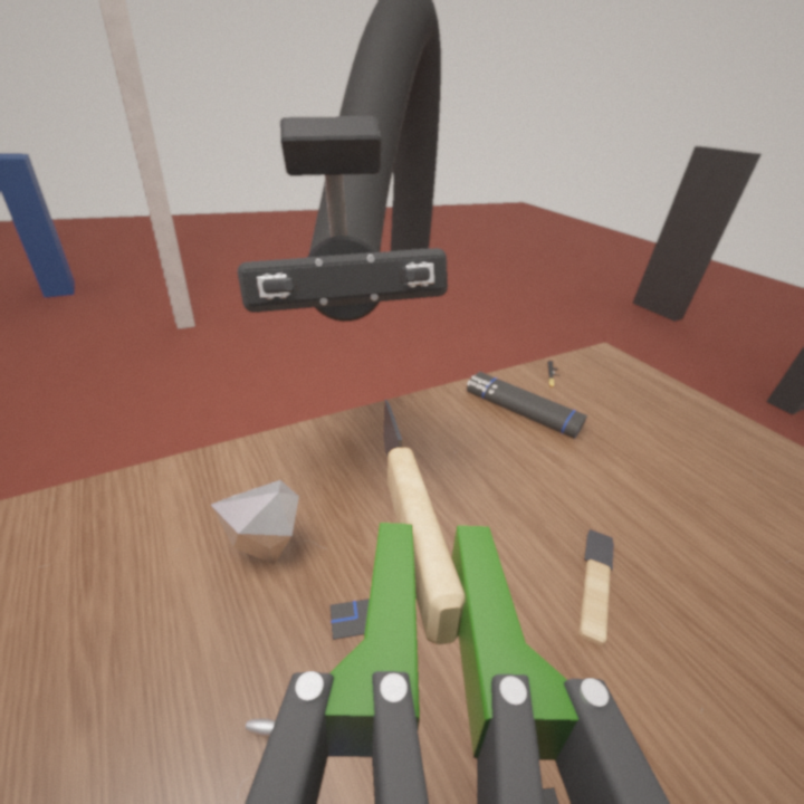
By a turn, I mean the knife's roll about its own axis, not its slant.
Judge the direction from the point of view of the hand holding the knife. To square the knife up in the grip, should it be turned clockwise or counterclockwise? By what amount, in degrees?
0 degrees

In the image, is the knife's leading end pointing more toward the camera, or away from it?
Away
